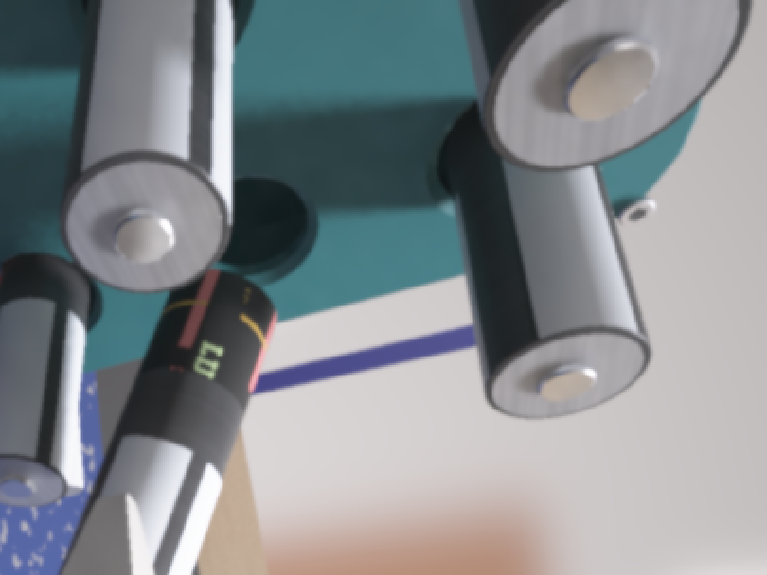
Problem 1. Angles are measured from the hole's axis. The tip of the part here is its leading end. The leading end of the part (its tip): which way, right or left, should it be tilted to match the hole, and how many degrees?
Left, 17°

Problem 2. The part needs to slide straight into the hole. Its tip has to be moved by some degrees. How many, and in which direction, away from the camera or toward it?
4 degrees, away from the camera.

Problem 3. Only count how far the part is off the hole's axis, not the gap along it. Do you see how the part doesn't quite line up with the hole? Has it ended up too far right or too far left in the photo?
It's ended up too far left.

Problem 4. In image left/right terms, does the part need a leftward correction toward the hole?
No

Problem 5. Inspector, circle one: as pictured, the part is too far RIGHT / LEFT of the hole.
Left

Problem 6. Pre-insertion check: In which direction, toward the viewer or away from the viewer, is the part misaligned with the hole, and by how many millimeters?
Toward the viewer, 2.1 mm
